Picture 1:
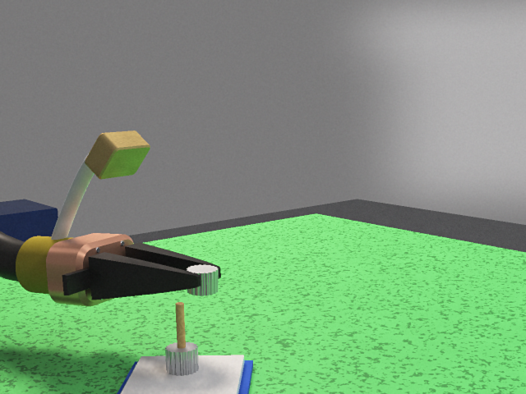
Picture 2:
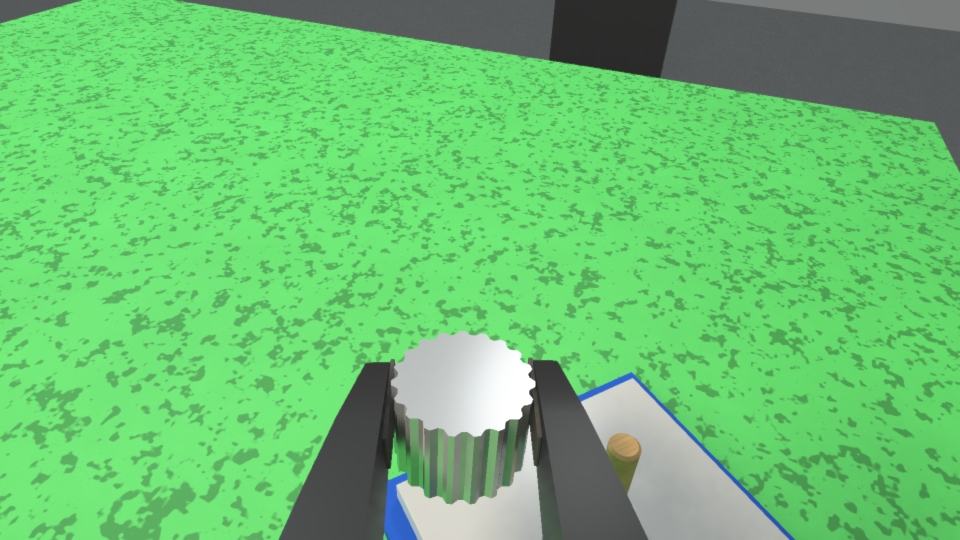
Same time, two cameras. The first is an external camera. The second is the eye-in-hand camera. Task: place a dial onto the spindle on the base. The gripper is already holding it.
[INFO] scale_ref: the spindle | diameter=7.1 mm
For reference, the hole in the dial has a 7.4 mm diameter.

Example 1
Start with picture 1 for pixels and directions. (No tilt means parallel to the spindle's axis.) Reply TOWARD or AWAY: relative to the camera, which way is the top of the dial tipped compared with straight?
TOWARD

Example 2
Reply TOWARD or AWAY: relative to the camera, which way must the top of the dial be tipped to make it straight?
AWAY

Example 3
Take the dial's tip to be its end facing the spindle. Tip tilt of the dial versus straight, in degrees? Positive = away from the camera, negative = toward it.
+2°

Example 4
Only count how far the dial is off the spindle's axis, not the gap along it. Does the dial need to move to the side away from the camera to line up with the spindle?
No

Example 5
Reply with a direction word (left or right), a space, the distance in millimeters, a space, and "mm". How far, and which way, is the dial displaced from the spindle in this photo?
right 19.6 mm
